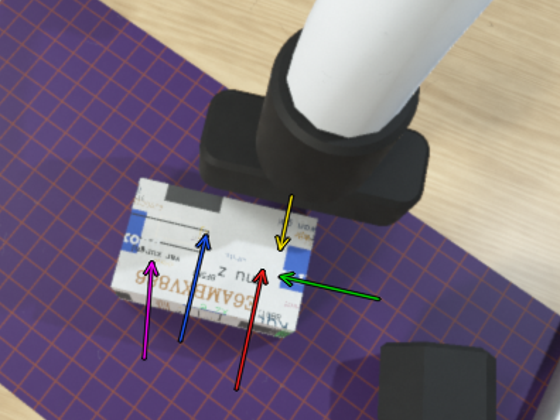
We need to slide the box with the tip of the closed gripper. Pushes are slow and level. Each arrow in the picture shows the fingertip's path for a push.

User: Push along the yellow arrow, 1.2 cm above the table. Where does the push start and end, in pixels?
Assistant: From (291, 195) to (280, 248)

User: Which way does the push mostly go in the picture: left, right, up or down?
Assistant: down

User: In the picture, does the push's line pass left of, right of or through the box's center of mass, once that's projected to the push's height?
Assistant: Right of it

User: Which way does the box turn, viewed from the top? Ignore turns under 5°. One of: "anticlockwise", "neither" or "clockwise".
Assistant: clockwise
